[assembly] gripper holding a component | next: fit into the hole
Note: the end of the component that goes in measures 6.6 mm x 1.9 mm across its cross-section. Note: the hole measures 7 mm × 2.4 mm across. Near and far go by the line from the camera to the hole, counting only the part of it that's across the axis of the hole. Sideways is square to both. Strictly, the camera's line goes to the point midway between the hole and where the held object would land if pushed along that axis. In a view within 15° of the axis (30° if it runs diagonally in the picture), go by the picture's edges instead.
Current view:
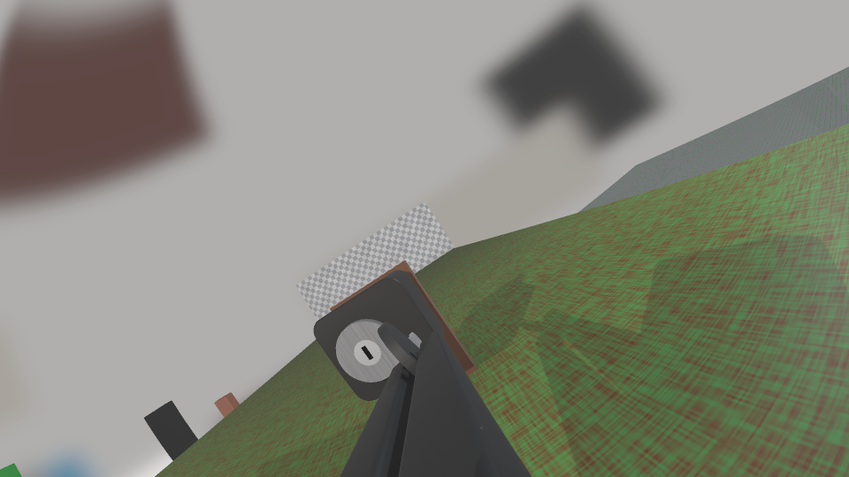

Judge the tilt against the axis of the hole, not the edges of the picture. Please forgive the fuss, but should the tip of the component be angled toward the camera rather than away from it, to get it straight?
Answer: Yes
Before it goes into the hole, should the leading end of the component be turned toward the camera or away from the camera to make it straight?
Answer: toward
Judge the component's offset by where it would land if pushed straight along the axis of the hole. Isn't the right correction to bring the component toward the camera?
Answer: No
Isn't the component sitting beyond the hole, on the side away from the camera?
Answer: No
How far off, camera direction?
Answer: 18.0 mm too close to the camera.
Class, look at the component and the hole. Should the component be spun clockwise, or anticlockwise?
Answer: clockwise
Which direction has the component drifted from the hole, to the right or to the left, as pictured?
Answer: It has drifted to the right.
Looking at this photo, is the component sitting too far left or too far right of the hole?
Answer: It's sitting too far right.
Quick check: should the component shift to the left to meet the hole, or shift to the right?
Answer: It should shift to the left.
